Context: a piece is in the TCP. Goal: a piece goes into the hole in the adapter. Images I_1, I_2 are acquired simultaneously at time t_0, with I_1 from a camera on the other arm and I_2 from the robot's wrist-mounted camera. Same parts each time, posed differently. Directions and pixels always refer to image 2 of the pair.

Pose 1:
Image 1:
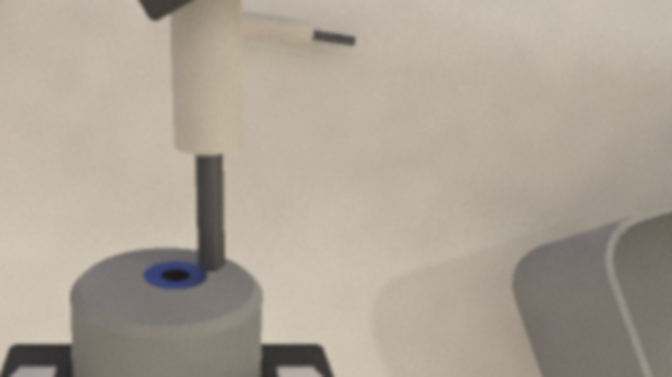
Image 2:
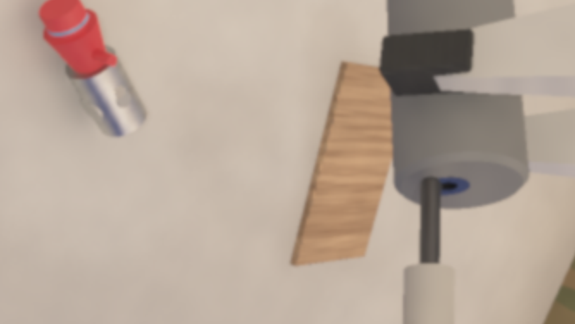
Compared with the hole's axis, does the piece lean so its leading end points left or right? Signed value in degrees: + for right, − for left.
3.8
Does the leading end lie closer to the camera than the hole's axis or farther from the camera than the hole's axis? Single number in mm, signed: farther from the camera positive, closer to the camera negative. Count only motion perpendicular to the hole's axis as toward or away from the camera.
-4.6
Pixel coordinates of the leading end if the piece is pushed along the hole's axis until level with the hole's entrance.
(430, 178)

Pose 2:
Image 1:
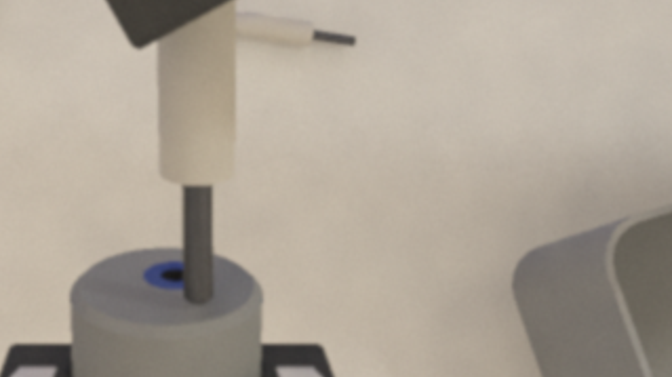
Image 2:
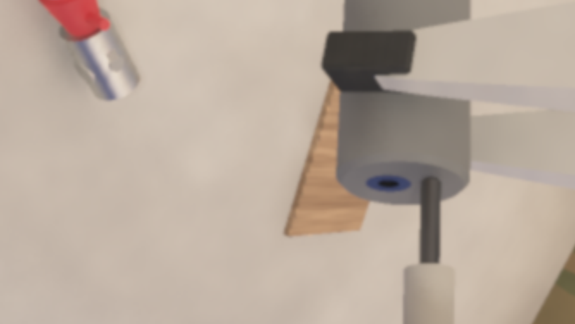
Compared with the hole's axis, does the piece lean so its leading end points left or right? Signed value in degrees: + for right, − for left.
0.0
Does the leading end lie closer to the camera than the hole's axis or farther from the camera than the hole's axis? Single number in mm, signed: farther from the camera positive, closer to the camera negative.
-5.6
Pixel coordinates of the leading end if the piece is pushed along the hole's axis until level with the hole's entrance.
(431, 174)
